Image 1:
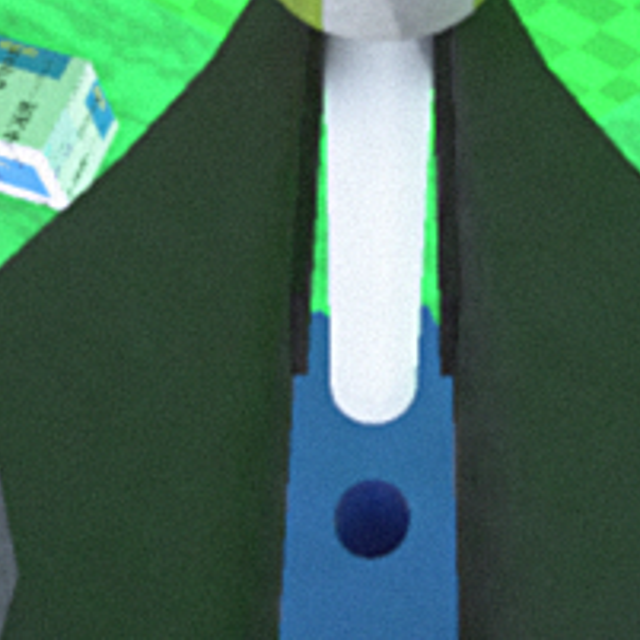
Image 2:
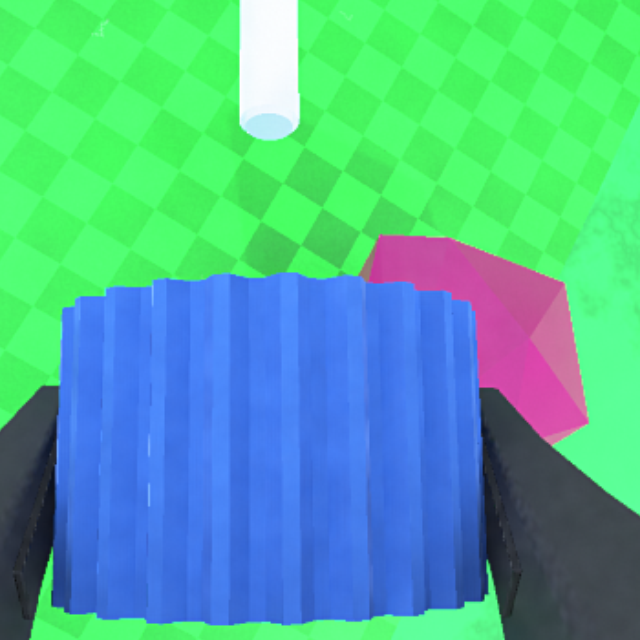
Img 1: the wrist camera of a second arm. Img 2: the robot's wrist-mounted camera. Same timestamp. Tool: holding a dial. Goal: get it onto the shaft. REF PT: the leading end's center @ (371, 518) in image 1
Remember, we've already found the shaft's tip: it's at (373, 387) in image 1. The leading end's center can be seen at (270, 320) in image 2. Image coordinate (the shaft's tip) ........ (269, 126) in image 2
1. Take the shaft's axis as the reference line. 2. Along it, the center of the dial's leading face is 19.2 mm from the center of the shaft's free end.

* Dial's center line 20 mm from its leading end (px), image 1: (394, 587)
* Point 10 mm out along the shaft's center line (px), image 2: (269, 223)
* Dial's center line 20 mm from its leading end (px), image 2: (271, 564)
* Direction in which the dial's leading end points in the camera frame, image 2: [-0.01, -0.98, 0.18]
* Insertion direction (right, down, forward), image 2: [-0.02, -0.94, 0.35]
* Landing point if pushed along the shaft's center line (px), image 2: (269, 127)
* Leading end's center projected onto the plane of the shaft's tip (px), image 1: (374, 388)
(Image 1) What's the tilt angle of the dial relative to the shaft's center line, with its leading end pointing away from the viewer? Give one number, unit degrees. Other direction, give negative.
-9
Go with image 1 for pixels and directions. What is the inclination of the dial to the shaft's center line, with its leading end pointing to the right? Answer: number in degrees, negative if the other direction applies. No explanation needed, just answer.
-6
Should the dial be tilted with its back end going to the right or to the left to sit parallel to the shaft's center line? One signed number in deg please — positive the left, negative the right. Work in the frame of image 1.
6
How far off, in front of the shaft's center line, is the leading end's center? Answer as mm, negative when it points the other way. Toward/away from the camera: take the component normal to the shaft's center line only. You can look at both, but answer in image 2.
0
